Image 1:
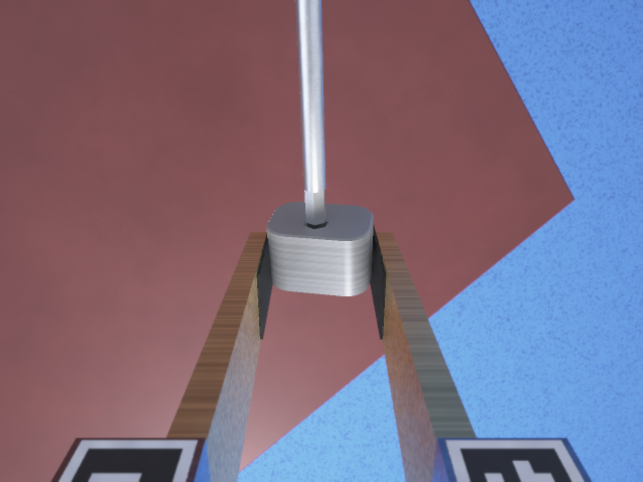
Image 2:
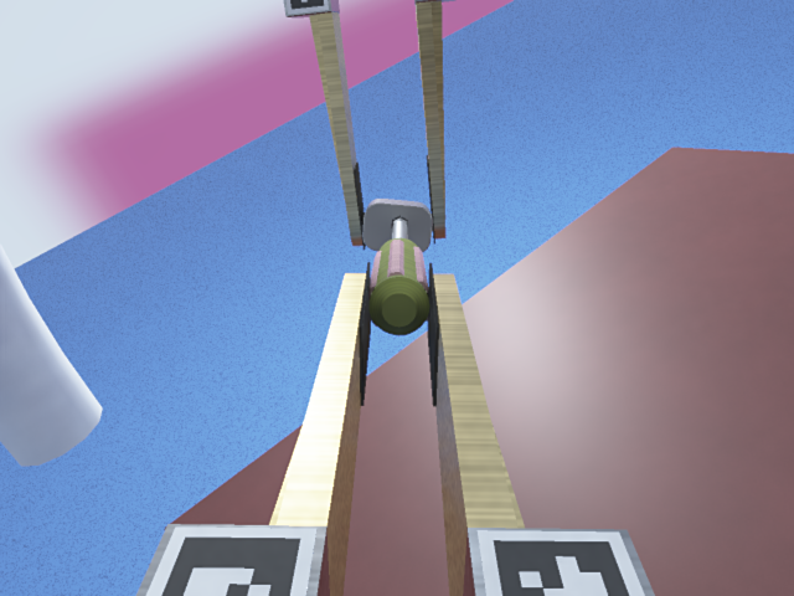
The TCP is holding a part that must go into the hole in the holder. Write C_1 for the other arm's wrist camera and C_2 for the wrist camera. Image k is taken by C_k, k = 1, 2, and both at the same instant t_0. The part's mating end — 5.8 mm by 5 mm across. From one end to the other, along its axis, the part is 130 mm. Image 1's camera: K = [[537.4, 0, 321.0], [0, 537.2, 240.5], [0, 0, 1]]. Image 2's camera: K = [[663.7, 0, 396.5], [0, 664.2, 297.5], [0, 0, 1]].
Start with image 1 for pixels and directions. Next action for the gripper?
Roll the part 5° clockwise, as seen from its back end. Then push it straight in.
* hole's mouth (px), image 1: (316, 222)
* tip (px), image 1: (315, 221)
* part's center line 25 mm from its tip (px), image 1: (312, 133)
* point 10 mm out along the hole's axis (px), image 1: (315, 189)
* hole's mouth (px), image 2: (399, 224)
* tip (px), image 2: (400, 224)
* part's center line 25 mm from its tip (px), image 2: (400, 234)
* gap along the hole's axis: 0.4 mm
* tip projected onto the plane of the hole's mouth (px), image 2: (400, 224)
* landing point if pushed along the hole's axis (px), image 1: (316, 222)
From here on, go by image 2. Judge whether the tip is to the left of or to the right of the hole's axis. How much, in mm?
0.2 mm right
